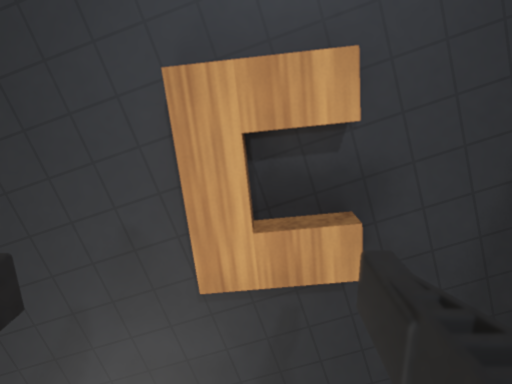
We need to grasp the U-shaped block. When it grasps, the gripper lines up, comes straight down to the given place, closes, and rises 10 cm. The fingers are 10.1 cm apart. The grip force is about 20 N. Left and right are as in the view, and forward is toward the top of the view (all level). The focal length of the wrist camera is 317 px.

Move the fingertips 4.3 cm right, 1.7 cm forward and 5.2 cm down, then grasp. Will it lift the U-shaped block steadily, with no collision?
No

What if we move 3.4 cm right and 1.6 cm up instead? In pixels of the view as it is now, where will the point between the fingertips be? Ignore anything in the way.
(309, 316)

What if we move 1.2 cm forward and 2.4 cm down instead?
(200, 217)
